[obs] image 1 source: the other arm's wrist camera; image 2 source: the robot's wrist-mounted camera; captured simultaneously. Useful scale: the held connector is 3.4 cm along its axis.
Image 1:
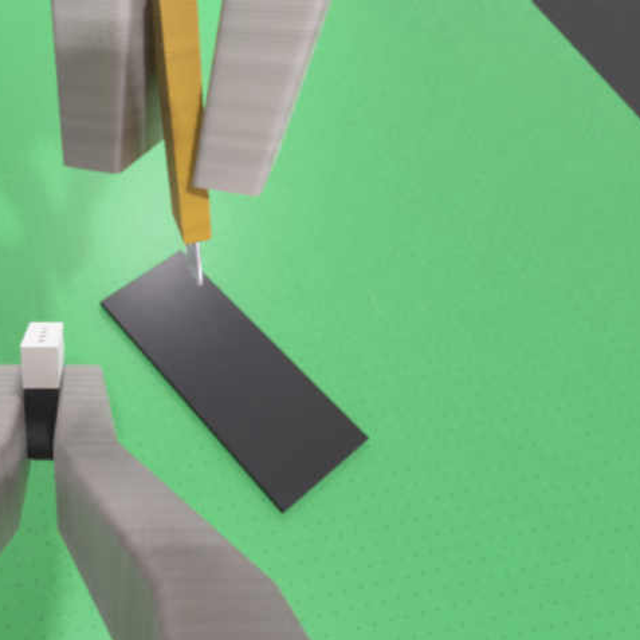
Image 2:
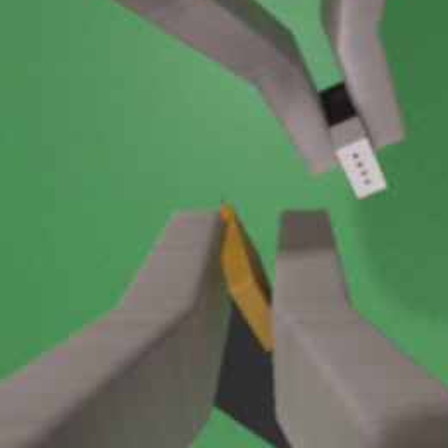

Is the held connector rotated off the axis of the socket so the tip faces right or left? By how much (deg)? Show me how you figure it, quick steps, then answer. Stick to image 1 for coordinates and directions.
Tip at (194, 271)
30 mm back along its center line: (172, 23)
If it were straight, that would be at (215, 26)
The difference has a component of 52.5 px left
At about 8.71 px/mm, that's 52.5 / 8.71 = 6.0 mm
Its rear end leans asin(6.0 / 30) = 12° that way, so its tip points right
So: right, 12°
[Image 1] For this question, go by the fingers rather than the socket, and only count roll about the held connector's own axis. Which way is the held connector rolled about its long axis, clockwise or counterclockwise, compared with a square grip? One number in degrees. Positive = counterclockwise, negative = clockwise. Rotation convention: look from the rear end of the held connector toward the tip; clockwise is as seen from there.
24
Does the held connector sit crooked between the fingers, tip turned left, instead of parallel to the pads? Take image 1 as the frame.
no
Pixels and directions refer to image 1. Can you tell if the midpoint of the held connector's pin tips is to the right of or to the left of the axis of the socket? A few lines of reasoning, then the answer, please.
Tip at (194, 271), socket at (43, 333)
Gap along the axis ≈ 13.9 mm
Pushed straight in, it lands at (187, 359)
Its miss has a component of 143.6 px right
Scale that way ≈ 5.81 px/mm
Offset = 143.6 / 5.81 = 24.7 mm
So: right
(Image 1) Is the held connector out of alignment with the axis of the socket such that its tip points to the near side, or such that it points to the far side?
far side
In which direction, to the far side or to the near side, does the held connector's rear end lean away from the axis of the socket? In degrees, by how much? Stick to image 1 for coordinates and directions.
near side, 16°
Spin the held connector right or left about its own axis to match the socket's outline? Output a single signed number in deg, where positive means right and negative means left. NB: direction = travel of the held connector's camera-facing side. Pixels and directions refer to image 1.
1
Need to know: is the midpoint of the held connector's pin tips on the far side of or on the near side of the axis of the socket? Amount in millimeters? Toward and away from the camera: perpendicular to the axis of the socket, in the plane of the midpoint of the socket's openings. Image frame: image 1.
near side, 12.2 mm
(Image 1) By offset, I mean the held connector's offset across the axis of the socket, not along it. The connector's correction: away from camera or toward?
Away from the camera.
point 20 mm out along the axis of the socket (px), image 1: (38, 220)
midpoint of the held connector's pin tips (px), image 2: (230, 217)
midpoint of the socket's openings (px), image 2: (362, 169)
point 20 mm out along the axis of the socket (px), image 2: (384, 236)
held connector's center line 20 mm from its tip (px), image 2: (245, 267)
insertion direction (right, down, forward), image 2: [-0.13, -0.69, 0.71]
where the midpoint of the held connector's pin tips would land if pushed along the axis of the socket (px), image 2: (227, 170)
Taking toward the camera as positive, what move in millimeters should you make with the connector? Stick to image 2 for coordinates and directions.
-6.9 mm
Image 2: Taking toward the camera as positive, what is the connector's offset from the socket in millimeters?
6.9 mm
